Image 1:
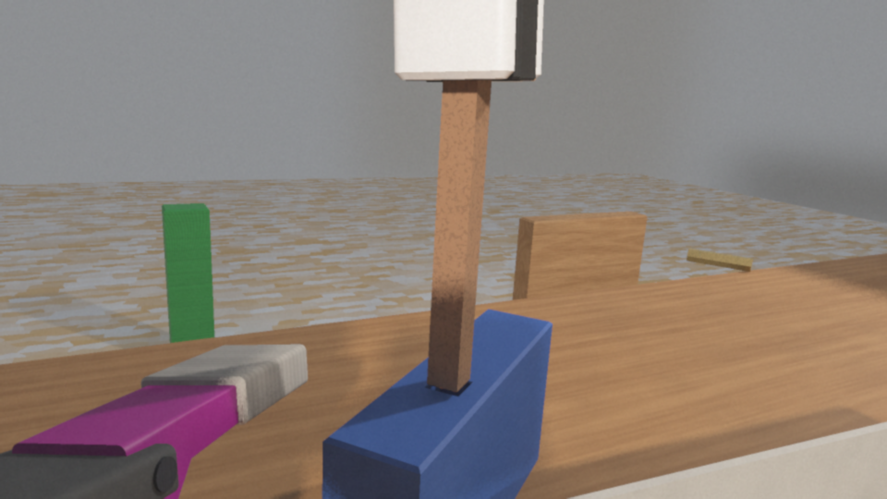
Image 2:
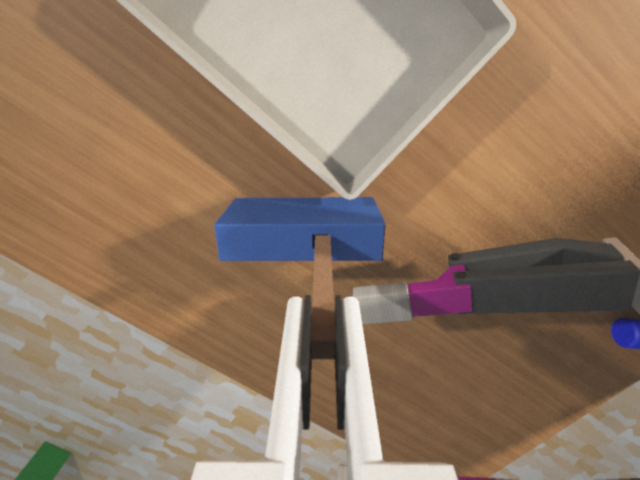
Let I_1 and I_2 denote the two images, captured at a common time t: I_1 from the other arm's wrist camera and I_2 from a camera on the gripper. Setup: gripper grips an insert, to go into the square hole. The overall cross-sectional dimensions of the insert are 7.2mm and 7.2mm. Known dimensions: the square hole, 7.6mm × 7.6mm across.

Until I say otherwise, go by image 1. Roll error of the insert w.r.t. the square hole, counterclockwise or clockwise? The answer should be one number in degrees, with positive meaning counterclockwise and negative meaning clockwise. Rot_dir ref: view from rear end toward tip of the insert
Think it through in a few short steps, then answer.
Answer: Across its tip, its midline runs from [435, 379] to [461, 386]
Matched to the square hole, that would run from [435, 379] to [461, 386]
So it's rolled about 0°
Final answer: 0
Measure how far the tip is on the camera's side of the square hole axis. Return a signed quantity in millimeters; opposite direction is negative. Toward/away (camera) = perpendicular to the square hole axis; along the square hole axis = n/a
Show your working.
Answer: Image 1: tip at [448, 382], square hole at [449, 384]
Image 2: tip at [322, 241], square hole at [320, 241]
Let g be the gap along the axis, d the offset away from image 1's camera, and s the offset to the right in image 1
s ≈ -0.1 mm
In image 1 it looks 0.4 mm out along the axis: 0.89 g + 0.45 d = 0.4
In image 2 it looks 1.2 mm across the axis (right is positive): -0.91 d - 0.41 s = 1.2
Solving: g = 1.1 mm, d = -1.3 mm
Final answer: +1.3
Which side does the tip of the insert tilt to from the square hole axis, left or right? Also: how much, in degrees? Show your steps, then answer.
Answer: Tip at [448, 382]
50 mm back along its center line: [462, 155]
If it were straight, that would be at [462, 155]
The difference has a component of 0.0 px right
At about 4.99 px/mm, that's 0.0 / 4.99 = 0.0 mm
Its rear end leans asin(0.0 / 50) = 0° that way
Final answer: 0 deg
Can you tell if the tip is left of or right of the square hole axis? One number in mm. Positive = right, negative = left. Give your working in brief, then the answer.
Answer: Tip at [448, 382], square hole at [449, 384]
Gap along the axis ≈ 1.1 mm
Pushed straight in, it lands at [448, 387]
Its miss has a component of 0.6 px left
Scale that way ≈ 4.49 px/mm
Offset = 0.6 / 4.49 = 0.1 mm
Final answer: -0.1
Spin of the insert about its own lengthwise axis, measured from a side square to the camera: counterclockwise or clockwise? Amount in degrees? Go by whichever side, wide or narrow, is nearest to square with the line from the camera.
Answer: 23 deg clockwise
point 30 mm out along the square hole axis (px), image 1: [457, 255]
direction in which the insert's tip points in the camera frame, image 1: [-0.05, 0.96, 0.26]
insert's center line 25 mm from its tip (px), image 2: [322, 265]
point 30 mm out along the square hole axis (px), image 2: [319, 271]
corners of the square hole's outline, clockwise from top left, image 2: [312, 234], [327, 234], [327, 248], [312, 248]
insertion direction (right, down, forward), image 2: [0.02, -0.40, 0.92]
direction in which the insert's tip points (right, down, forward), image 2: [0.02, -0.40, 0.92]
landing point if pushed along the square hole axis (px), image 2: [322, 240]
